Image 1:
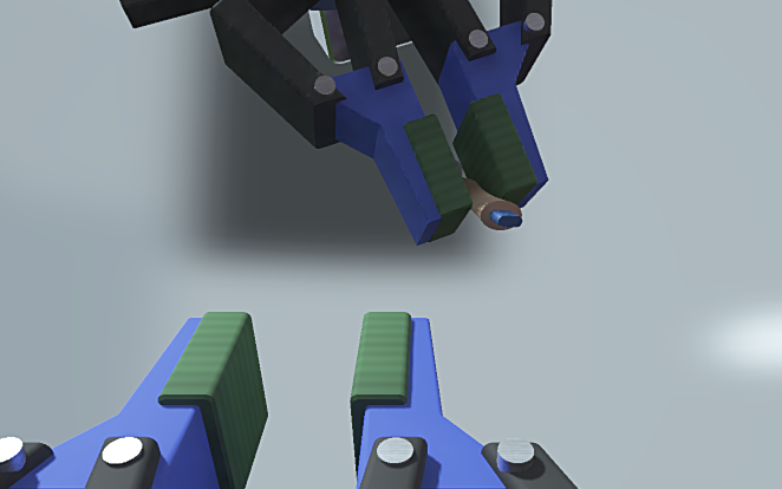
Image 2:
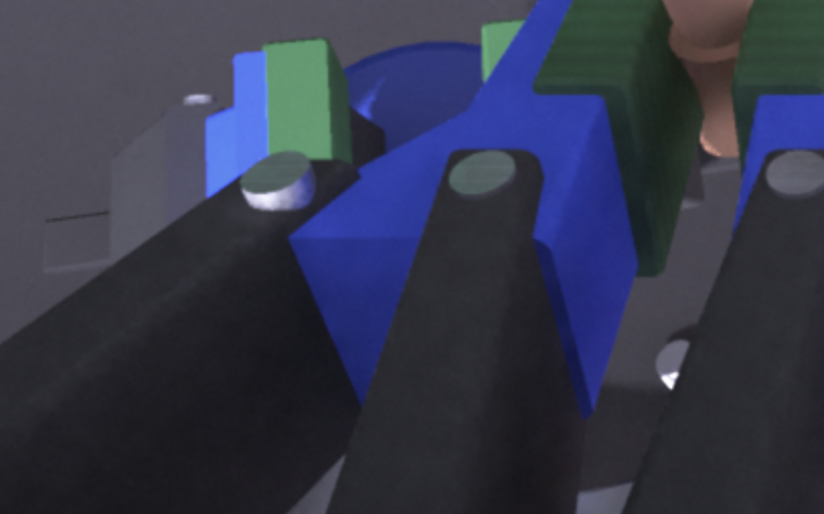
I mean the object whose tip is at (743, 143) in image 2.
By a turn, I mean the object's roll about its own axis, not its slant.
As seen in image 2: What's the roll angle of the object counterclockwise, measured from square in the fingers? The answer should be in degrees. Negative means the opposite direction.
20
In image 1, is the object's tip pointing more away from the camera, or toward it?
Toward
